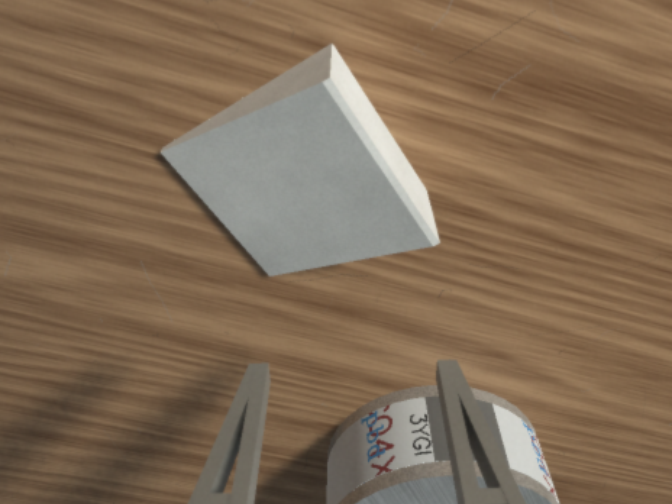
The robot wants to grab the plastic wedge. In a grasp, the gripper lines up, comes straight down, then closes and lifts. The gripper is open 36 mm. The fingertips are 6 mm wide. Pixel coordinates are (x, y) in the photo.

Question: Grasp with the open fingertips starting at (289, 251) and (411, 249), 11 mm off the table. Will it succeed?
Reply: No.
